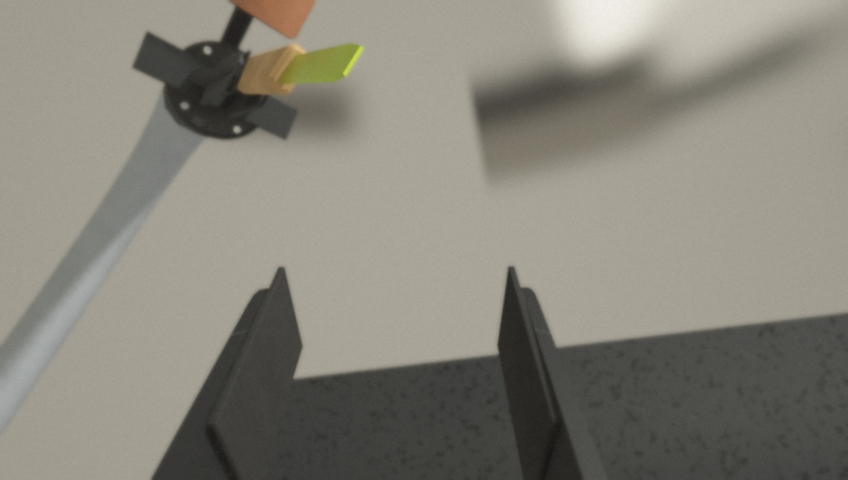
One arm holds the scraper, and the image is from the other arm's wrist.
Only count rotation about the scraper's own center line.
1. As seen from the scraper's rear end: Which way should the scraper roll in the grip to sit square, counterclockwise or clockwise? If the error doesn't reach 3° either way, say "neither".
clockwise
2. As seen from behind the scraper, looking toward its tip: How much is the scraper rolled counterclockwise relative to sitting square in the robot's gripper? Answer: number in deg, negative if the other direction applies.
9
